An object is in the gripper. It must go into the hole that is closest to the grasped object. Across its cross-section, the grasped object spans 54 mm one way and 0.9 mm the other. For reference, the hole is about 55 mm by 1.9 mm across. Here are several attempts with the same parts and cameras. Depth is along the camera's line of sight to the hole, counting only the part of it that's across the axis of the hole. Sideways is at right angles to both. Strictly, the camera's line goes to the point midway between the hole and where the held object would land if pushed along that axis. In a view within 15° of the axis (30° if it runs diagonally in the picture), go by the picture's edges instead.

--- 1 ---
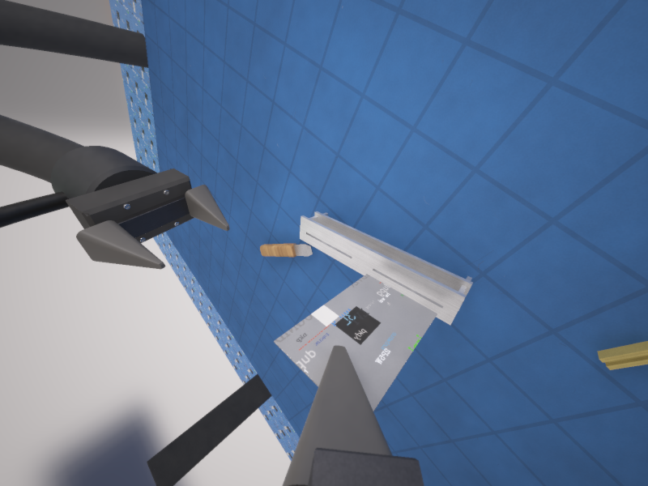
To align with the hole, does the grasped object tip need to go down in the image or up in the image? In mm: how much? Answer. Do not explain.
0 mm
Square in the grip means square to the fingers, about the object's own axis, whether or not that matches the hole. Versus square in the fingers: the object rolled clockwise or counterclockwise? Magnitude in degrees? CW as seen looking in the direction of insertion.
0°
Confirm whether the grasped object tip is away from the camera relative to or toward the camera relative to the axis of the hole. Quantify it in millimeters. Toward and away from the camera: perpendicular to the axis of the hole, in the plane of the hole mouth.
0 mm
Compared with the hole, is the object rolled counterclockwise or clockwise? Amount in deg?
0°
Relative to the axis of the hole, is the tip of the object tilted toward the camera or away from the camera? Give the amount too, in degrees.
0°
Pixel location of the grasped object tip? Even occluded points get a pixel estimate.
x=399, y=292

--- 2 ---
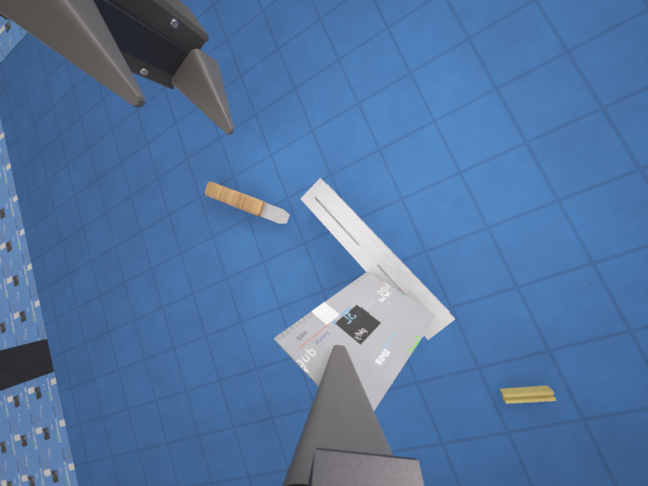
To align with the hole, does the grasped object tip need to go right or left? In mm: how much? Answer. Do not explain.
2 mm right
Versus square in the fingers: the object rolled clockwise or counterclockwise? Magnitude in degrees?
4° clockwise
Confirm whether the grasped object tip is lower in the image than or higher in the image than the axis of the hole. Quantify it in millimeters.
3 mm higher
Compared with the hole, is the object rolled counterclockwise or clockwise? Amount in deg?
22° counterclockwise
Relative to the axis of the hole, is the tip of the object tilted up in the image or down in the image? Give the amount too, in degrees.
19° up
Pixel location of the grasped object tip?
x=399, y=291

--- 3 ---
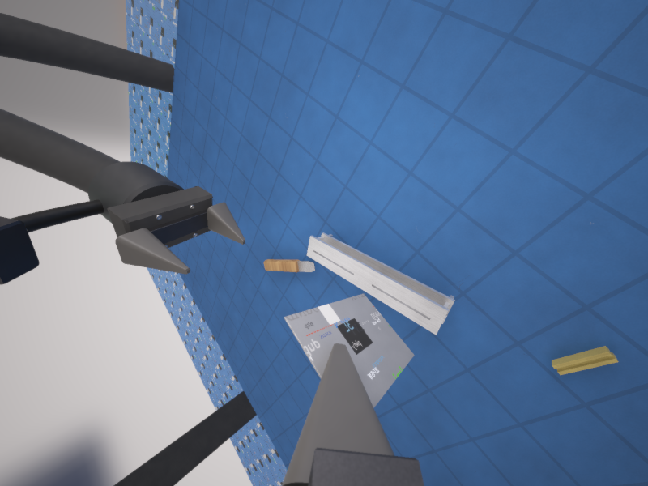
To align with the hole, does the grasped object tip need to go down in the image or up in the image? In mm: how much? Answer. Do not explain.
5 mm up
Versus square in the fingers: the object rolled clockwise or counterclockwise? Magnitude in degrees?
20° clockwise
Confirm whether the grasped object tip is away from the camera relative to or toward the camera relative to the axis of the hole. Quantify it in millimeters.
2 mm toward
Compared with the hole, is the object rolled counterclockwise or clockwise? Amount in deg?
20° clockwise
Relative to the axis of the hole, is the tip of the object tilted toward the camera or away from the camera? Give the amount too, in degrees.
14° away
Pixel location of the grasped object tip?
x=387, y=322

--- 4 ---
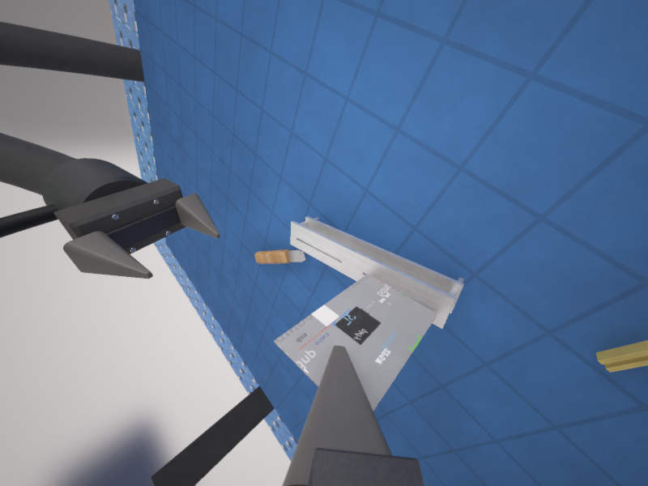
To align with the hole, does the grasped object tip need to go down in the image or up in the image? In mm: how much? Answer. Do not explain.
3 mm up
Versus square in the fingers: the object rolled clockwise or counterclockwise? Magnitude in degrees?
0°
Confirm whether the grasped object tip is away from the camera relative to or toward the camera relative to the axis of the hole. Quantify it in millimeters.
2 mm toward
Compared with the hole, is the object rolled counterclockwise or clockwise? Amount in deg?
2° clockwise
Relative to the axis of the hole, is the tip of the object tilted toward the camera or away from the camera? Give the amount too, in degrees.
0°
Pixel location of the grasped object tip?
x=399, y=292

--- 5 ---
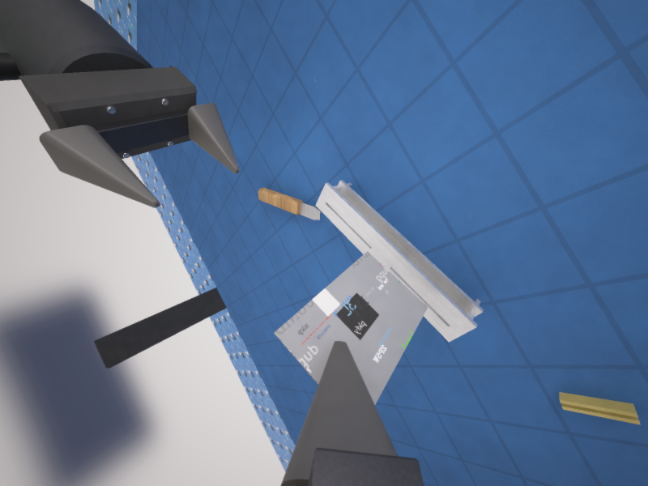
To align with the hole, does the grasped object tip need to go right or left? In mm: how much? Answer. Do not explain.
18 mm right
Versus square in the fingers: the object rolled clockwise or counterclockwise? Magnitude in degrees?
23° clockwise
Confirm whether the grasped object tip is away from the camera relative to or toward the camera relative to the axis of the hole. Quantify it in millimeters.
8 mm toward
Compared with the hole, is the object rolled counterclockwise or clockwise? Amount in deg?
1° clockwise
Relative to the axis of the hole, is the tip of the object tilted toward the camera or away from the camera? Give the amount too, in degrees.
4° toward
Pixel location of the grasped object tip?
x=396, y=278

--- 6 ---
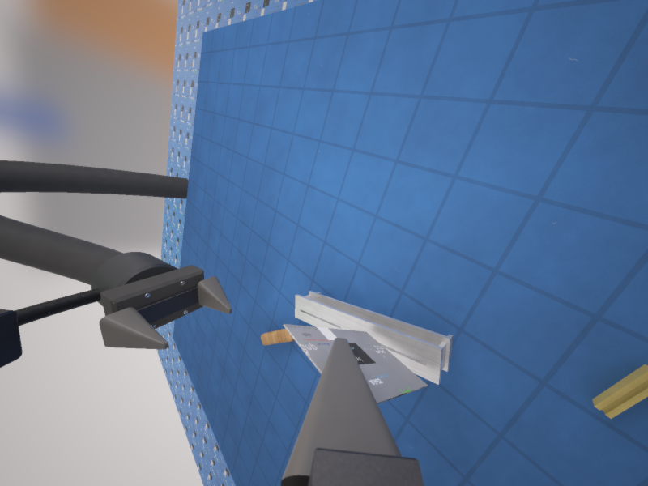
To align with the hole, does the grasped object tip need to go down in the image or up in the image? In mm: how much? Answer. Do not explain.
5 mm up
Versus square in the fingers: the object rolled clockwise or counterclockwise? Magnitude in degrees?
7° counterclockwise
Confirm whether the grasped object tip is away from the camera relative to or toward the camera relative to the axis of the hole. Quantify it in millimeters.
4 mm toward
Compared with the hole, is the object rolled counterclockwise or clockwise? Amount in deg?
17° clockwise
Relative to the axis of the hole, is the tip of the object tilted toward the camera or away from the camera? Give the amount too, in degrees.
17° away
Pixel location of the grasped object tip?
x=393, y=356

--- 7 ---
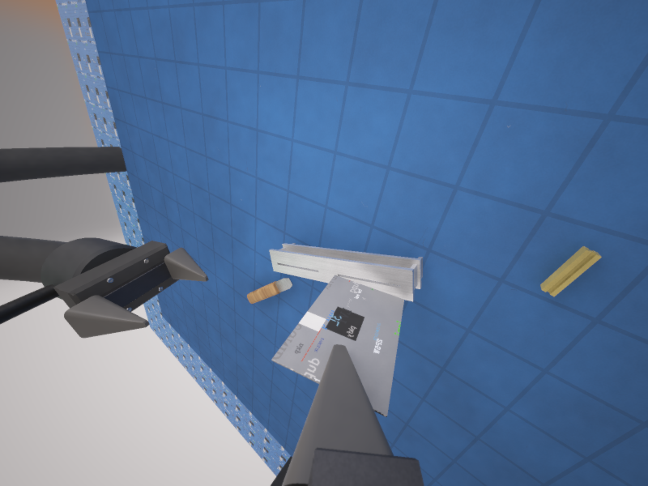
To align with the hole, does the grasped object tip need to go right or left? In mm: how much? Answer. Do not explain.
4 mm left
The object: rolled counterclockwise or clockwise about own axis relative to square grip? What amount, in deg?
1° clockwise
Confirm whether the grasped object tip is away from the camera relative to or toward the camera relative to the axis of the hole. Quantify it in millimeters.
4 mm toward
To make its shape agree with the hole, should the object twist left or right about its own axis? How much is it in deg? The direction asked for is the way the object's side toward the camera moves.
18° left
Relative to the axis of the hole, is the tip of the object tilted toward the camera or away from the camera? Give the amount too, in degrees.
9° away
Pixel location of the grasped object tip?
x=368, y=287

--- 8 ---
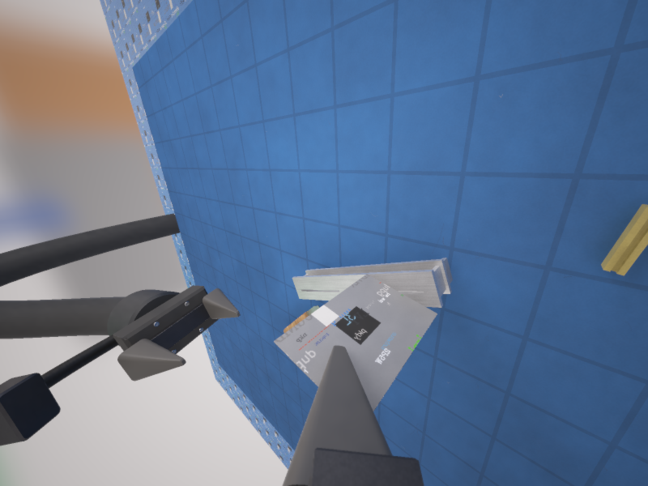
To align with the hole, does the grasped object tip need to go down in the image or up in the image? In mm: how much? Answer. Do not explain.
6 mm up
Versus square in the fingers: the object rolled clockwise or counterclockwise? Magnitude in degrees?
0°
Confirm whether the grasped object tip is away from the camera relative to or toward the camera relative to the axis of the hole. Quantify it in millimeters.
8 mm toward
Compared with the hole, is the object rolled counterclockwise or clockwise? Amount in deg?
33° clockwise
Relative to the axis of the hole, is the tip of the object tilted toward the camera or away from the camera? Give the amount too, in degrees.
0°
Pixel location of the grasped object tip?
x=399, y=292
